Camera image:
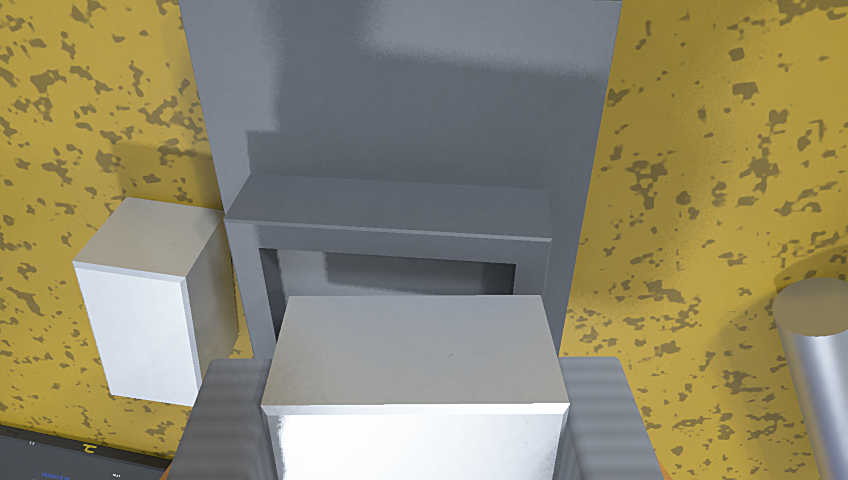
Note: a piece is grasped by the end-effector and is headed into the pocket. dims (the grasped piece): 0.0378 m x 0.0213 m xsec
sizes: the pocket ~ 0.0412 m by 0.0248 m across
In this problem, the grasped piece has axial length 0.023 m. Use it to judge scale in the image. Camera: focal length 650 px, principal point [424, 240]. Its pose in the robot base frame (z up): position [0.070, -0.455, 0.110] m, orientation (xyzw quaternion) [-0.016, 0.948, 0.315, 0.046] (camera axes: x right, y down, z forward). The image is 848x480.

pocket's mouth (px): [387, 313]
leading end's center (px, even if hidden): [415, 345]
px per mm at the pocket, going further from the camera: 4.3
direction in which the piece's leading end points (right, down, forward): [-0.01, -0.54, 0.84]
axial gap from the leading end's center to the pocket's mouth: 7.0 mm
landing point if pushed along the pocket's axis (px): [419, 315]
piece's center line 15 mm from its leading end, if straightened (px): [403, 421]

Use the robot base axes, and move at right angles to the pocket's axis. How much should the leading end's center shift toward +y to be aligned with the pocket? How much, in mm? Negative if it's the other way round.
0.0

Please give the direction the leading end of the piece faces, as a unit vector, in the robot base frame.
[0.11, 0.07, -0.99]

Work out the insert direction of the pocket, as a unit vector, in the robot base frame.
[0.00, 0.00, -1.00]

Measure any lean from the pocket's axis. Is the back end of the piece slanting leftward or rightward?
It slants rightward.

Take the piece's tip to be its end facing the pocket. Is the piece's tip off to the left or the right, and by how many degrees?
The left, 6°

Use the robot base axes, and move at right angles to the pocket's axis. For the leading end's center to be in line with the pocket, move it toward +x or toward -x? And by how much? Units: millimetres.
5.5 mm +x

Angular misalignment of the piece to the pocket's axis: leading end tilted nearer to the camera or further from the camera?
further

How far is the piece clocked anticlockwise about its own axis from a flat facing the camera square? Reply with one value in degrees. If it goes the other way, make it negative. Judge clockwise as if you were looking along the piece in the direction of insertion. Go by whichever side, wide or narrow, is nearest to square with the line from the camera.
0

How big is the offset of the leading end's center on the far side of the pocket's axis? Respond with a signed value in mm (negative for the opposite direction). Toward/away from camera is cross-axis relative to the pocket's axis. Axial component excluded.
-0.8
